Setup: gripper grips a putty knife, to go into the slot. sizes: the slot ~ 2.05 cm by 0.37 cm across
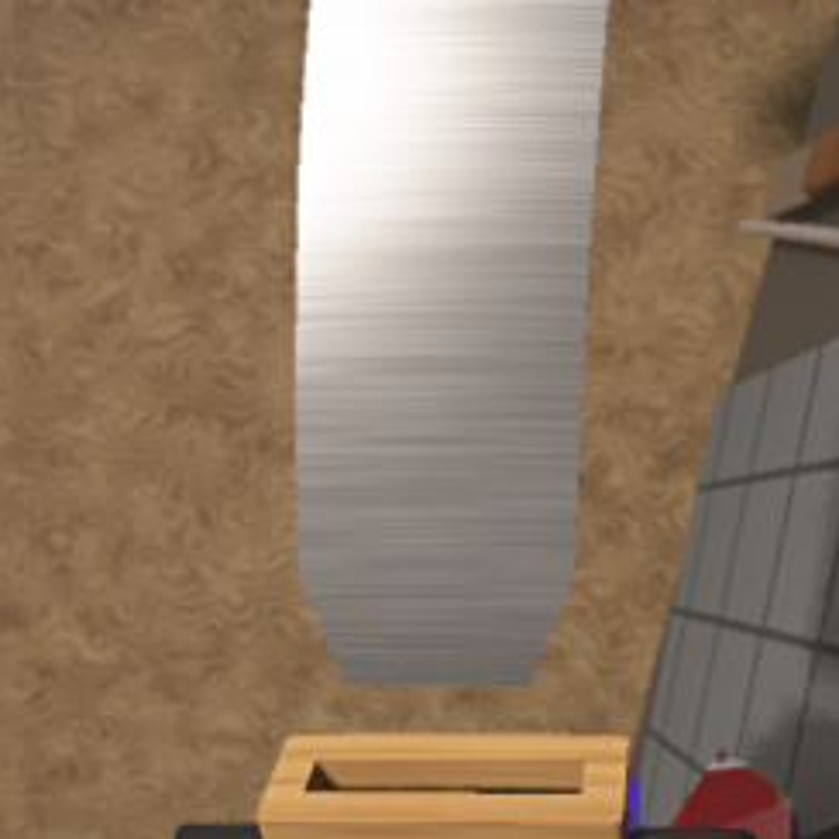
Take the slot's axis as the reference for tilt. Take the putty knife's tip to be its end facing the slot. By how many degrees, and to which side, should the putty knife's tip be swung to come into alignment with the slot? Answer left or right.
7 degrees, right
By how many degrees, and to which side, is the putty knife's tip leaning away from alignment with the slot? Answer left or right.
7 degrees, left
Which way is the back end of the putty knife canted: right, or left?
It's canted right.
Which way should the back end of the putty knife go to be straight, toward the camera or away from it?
Toward the camera, by 18°.
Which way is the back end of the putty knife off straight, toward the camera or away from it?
Away from the camera, by 18°.
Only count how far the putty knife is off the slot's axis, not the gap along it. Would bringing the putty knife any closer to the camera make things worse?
No
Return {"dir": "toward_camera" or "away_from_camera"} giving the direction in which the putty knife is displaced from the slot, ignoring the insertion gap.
{"dir": "away_from_camera"}
